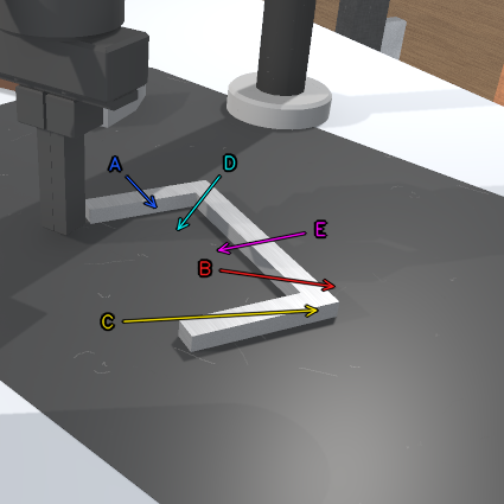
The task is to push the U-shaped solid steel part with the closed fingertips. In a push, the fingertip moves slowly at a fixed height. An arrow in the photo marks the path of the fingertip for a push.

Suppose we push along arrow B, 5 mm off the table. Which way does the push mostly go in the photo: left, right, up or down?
right

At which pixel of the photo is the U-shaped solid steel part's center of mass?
(222, 249)

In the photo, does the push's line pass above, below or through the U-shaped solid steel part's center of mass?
Below it

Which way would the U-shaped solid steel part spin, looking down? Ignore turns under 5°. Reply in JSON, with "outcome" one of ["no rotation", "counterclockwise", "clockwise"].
{"outcome": "counterclockwise"}
